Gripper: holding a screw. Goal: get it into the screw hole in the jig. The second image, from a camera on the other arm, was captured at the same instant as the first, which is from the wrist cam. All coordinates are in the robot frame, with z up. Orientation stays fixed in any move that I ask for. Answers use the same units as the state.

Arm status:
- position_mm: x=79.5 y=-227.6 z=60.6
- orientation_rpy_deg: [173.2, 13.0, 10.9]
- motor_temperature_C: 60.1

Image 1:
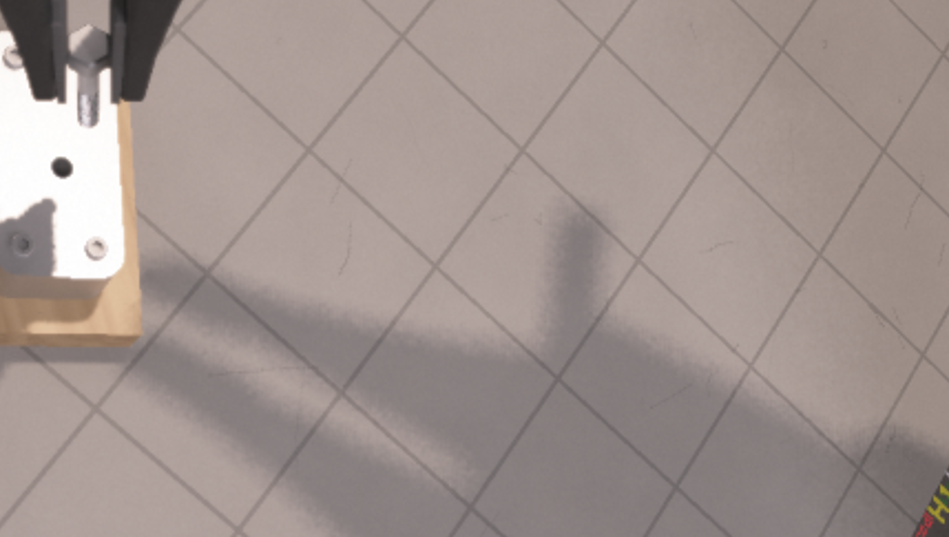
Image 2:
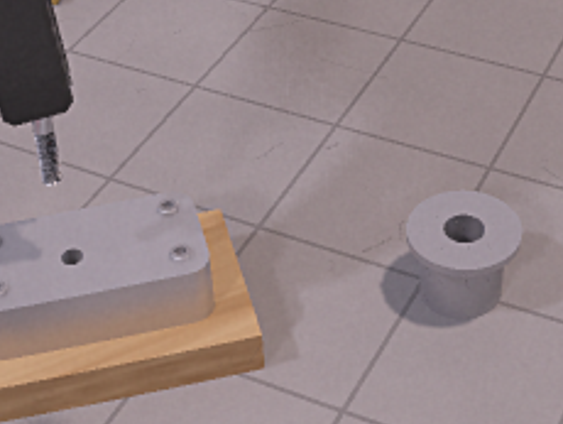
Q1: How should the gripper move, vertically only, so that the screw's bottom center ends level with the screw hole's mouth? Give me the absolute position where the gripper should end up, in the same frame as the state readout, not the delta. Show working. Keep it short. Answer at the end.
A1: Now at x=79.5 y=-227.6 z=60.6
Move by x=0.0 y=0.0 z=-20.6
x: 79.5 + 0.0 = 79.5
y: -227.6 + 0.0 = -227.6
z: 60.6 - 20.6 = 40.0
So: x=79.5 y=-227.6 z=40.0

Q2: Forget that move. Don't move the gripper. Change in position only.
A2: x=0.0 y=0.0 z=0.0
